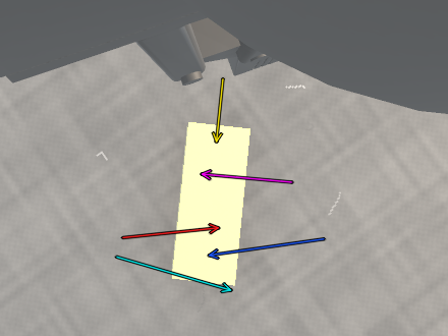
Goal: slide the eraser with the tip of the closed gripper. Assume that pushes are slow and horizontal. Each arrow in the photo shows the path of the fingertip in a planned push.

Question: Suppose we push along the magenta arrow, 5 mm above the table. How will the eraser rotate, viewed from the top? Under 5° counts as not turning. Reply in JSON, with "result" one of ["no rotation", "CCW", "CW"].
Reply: {"result": "CCW"}
